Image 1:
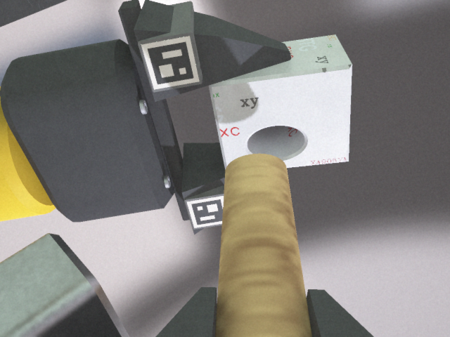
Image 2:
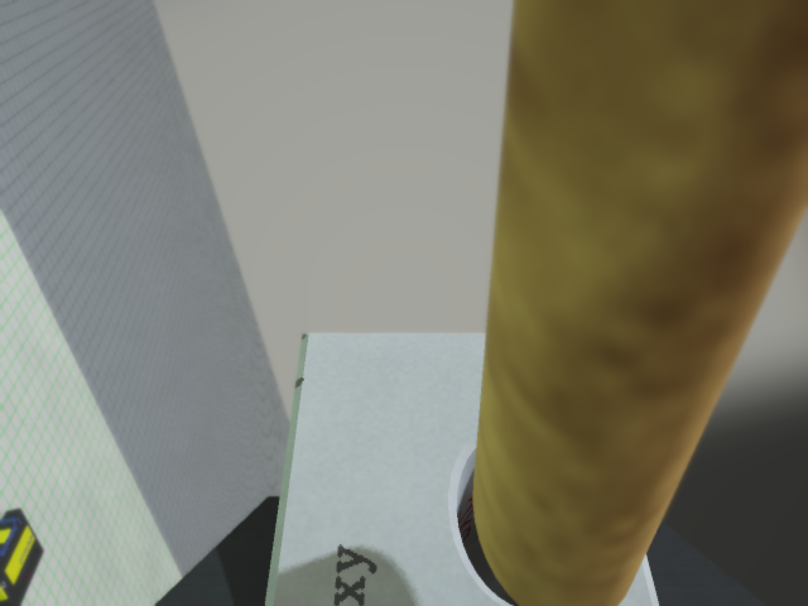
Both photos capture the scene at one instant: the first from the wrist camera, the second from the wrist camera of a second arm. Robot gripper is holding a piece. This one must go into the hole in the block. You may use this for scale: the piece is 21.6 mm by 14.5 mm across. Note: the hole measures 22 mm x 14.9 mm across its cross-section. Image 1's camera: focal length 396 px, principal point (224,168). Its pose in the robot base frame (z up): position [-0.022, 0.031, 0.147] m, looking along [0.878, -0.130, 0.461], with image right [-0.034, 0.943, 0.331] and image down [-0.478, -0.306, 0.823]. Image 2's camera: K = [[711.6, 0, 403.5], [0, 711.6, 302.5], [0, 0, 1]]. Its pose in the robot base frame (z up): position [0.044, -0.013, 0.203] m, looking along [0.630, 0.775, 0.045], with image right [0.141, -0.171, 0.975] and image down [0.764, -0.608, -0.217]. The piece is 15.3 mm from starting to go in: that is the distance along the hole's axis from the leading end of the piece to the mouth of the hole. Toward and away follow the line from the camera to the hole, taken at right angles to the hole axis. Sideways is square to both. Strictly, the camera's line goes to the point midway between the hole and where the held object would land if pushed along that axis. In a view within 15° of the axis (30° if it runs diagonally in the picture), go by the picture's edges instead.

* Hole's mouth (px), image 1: (275,144)
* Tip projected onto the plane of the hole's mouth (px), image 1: (254,146)
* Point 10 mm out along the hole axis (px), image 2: (535,457)
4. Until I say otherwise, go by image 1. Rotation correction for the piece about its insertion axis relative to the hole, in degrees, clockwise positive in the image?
-2
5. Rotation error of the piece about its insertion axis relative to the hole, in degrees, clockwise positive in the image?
+2
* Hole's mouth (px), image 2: (523,507)
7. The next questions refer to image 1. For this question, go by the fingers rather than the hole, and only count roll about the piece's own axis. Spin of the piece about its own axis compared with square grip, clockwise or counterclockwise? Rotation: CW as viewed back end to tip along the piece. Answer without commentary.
Counterclockwise
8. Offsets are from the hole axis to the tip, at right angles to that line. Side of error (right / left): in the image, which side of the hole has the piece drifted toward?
Left
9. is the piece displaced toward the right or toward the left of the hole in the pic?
toward the left
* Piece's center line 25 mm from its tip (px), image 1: (257,219)
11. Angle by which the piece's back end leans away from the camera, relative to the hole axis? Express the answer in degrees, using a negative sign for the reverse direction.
-1
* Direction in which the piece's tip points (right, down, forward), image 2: [0.02, 0.71, 0.70]
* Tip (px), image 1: (255,170)
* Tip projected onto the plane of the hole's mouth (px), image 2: (532,578)
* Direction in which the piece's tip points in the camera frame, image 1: [0.04, -0.59, 0.81]
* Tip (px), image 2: (554,502)
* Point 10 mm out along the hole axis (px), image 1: (277,159)
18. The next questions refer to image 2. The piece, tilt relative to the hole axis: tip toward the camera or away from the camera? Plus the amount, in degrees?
1° away
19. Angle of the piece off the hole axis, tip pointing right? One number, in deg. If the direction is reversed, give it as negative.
1
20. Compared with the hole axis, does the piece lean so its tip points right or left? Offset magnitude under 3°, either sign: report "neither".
neither
